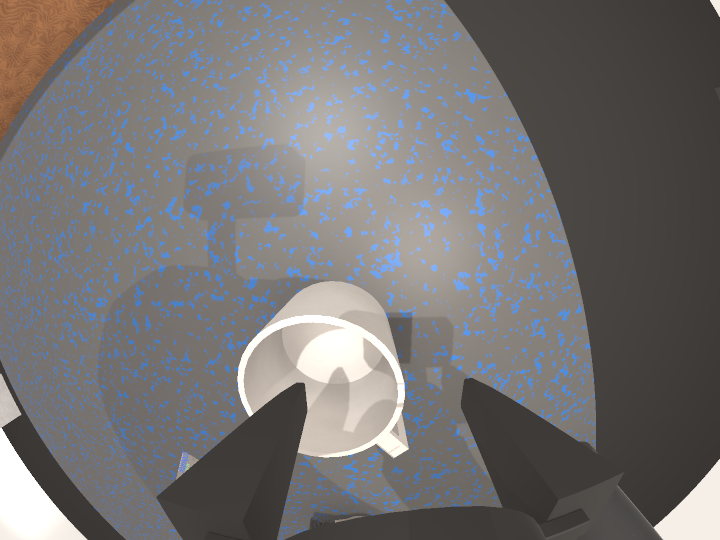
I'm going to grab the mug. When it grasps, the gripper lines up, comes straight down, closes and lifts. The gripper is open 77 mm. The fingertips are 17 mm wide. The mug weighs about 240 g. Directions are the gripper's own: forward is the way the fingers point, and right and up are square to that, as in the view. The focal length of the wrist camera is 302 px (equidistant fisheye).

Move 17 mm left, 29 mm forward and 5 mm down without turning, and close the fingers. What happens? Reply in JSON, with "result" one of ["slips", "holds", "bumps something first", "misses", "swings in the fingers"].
{"result": "holds"}

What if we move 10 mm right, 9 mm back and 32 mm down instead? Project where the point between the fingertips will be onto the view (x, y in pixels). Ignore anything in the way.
(405, 455)

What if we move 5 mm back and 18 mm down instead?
(385, 431)
